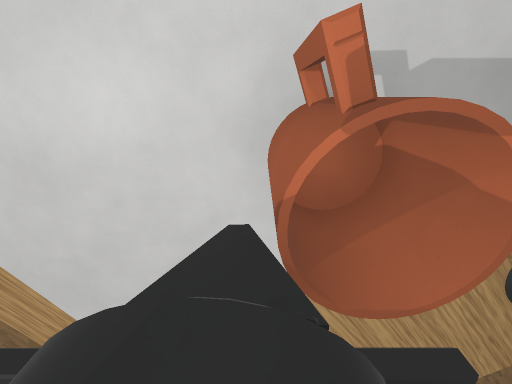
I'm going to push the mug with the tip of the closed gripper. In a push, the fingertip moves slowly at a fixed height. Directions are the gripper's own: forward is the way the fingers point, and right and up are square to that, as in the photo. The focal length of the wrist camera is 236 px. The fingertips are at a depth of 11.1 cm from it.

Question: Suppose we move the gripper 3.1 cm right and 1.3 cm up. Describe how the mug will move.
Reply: It slides along with almost no turn.
